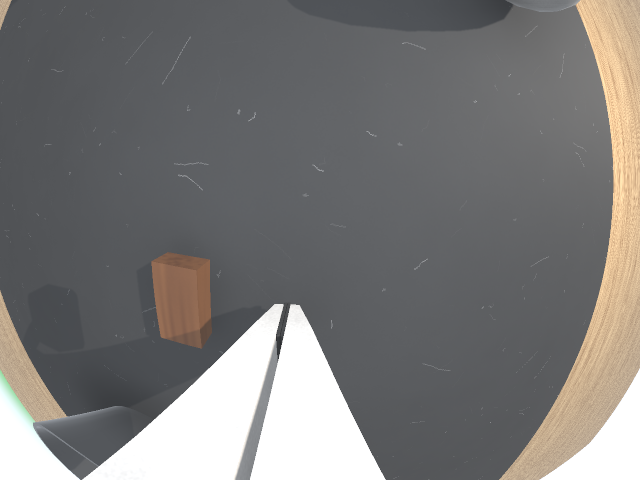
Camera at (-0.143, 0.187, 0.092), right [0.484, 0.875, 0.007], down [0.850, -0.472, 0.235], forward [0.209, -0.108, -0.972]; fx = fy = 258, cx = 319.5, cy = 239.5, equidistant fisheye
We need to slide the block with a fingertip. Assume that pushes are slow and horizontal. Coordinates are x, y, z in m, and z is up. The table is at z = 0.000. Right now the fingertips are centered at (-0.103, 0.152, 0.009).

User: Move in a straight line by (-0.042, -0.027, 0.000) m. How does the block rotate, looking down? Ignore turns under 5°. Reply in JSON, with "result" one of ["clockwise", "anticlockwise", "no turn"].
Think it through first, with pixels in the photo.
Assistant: The push goes from (288, 322) to (173, 262).
In the photo, it goes mostly left.
The center of mass is at (183, 300). Projected to the push's height, it's at (180, 303).
The push's line passes above the center of mass.
Pushing left, above the center of mass, turns it counterclockwise.
Answer: {"result": "anticlockwise"}

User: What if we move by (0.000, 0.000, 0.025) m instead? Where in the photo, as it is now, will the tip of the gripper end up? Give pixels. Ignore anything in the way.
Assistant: (279, 365)

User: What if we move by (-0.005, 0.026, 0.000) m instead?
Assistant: (343, 280)

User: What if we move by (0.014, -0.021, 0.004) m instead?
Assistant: (262, 371)

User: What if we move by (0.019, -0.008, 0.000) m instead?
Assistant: (295, 364)
